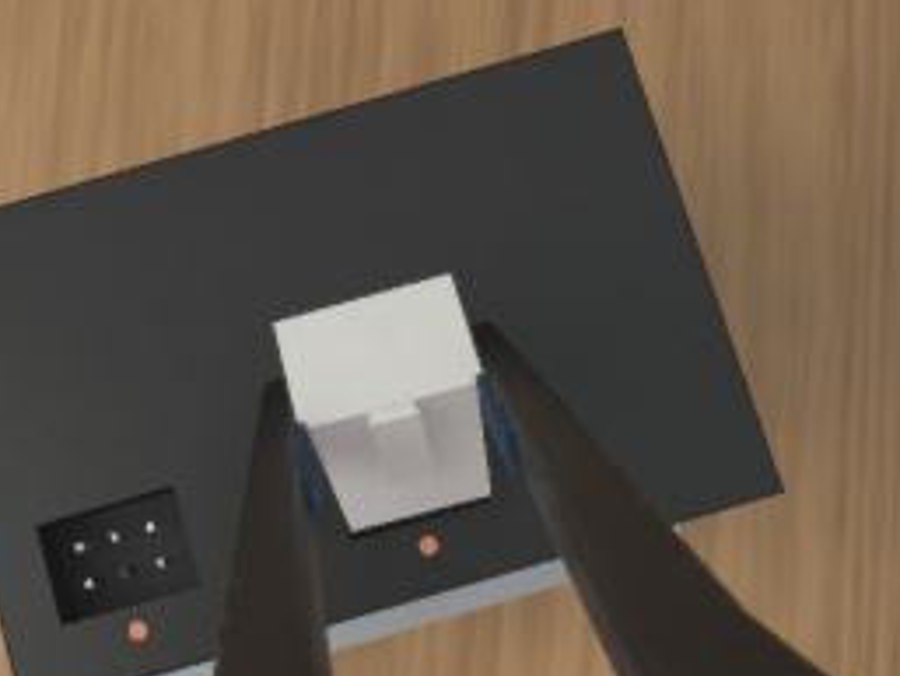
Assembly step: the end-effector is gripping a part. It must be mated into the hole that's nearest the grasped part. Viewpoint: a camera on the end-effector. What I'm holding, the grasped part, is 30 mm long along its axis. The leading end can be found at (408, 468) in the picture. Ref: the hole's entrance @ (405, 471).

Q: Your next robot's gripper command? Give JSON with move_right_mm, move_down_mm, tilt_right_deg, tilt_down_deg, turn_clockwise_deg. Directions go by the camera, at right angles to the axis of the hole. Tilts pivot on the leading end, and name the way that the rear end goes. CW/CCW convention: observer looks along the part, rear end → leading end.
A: {"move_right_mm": -0.1, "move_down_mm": 0.1, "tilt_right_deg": 10, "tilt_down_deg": 18, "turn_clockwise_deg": -3}
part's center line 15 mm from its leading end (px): (393, 415)
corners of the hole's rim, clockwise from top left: (321, 442), (459, 402), (490, 500), (351, 541)
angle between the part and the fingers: 47°
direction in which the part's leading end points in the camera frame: [0.21, 0.45, 0.87]
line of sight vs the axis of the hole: 6°
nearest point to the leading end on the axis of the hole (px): (407, 470)
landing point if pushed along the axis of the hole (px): (406, 470)
